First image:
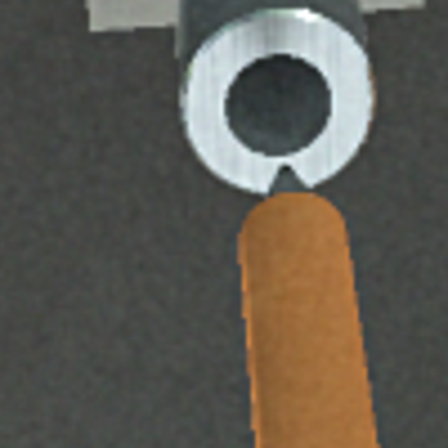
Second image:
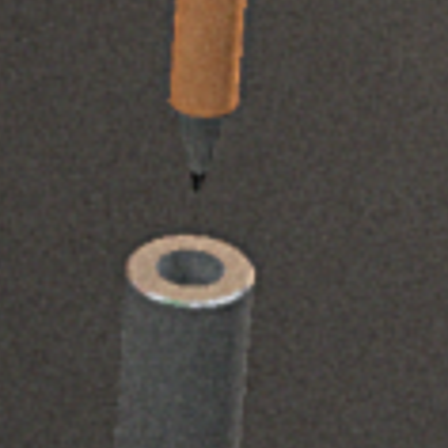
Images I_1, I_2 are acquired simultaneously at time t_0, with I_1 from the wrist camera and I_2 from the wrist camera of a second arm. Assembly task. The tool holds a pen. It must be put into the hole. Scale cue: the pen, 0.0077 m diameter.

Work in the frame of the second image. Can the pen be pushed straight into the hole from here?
Yes. It's lined up and straight, so slide it straight in.

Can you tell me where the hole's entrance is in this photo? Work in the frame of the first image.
(278, 106)

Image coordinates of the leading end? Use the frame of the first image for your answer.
(284, 167)

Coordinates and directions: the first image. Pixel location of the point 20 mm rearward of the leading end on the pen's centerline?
(299, 296)

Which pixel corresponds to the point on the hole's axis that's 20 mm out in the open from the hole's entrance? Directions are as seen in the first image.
(291, 224)

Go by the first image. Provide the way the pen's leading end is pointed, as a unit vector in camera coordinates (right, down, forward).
[0.00, -0.66, 0.75]

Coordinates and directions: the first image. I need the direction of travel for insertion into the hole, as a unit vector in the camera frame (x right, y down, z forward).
[0.00, -0.66, 0.75]

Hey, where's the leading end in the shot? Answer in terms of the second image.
(196, 190)

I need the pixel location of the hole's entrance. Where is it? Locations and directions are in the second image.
(190, 267)

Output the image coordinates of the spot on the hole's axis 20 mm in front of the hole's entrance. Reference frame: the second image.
(201, 118)

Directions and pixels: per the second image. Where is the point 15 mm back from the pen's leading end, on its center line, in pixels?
(205, 76)

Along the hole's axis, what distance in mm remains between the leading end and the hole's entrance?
10 mm

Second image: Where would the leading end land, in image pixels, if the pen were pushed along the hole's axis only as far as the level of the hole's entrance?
(191, 267)

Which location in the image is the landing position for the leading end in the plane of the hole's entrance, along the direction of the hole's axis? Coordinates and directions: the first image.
(278, 108)
